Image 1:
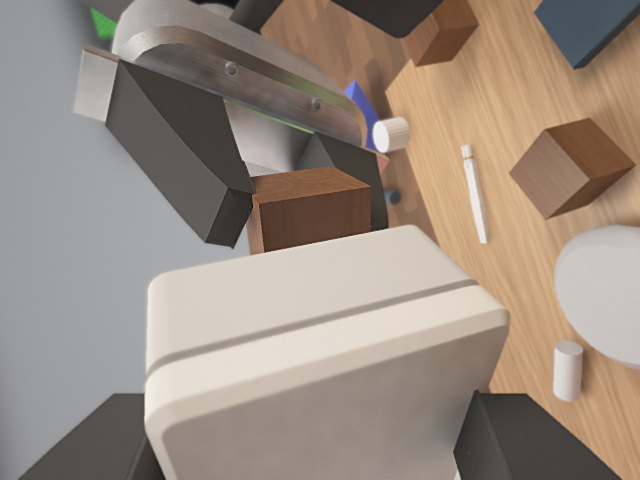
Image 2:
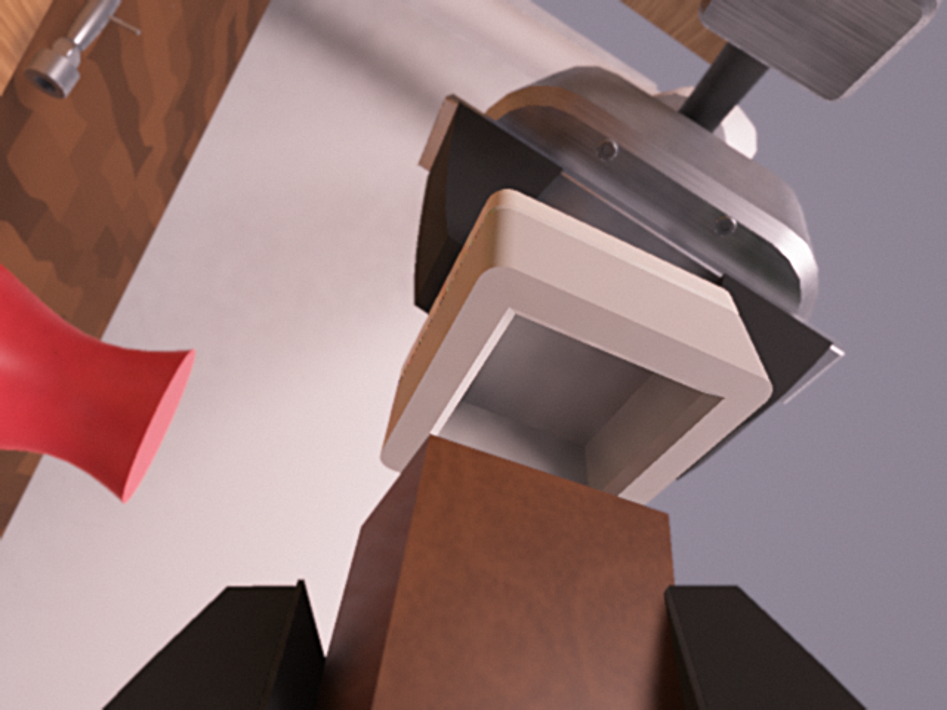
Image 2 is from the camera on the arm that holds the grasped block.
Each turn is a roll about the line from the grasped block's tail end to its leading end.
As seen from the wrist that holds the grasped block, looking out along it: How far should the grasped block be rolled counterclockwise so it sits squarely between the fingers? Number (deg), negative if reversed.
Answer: +24
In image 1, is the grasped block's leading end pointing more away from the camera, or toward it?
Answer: Toward
